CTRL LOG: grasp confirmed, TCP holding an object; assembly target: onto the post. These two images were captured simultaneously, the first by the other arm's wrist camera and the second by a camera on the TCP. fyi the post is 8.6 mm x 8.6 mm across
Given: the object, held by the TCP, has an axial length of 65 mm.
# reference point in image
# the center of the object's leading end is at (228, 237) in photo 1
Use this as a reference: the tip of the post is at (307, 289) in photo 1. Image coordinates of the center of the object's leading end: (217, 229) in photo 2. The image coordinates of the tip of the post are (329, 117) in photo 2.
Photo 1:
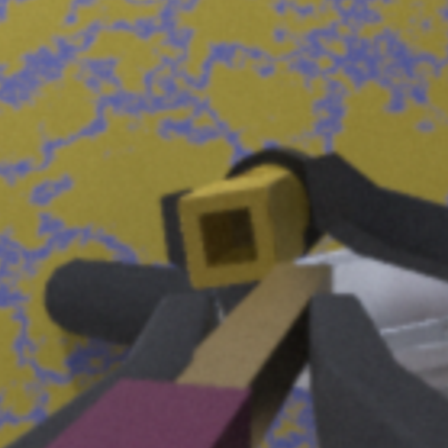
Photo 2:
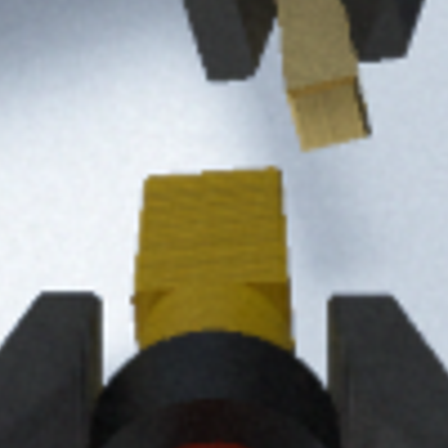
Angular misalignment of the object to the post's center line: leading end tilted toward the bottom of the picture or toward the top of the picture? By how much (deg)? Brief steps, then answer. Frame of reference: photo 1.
Leading end at (228, 237)
50 mm back along its center line: (286, 198)
If it were straight, that would be at (286, 193)
The difference has a component of 4.8 px toward the bottom of the picture
At about 4.63 px/mm, that's 4.8 / 4.63 = 1.0 mm
Its rear end leans asin(1.0 / 50) = 1° that way, so its leading end points toward the top of the picture
Answer: up, 1 deg

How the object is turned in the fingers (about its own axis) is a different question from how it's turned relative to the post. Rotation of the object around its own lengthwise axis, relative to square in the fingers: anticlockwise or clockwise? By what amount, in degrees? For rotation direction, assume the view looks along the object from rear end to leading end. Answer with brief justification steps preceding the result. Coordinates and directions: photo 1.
Across its leading end, its midline runs from (220, 191) to (236, 283)
Square in the fingers, that would run from (216, 192) to (239, 283)
So it's rolled about 5° anticlockwise
Answer: anticlockwise, 5 deg

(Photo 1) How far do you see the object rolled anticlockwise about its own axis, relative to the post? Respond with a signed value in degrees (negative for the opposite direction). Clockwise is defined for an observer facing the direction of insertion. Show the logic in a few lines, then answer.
Across its leading end, its midline runs from (220, 191) to (236, 283)
Matched to the post, that would run from (228, 191) to (227, 284)
So it's rolled about 11° clockwise
Answer: -11

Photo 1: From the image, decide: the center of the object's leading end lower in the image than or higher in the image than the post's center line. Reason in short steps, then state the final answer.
Leading end at (228, 237), post at (307, 289)
Gap along the axis ≈ 8.6 mm
Pushed straight on, it lands at (214, 247)
Its miss has a component of 37.7 px toward the top of the picture
Scale that way ≈ 6.21 px/mm
Offset = 37.7 / 6.21 = 6.1 mm
Answer: higher
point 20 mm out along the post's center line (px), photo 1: (327, 263)
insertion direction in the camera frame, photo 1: [-0.22, 0.00, -0.98]
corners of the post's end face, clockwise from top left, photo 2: (292, 98), (352, 84), (365, 135), (307, 149)
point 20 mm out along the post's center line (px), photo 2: (342, 209)
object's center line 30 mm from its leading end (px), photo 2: (215, 398)
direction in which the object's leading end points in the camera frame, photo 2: [0.00, -0.36, 0.93]
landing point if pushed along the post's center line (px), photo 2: (217, 189)
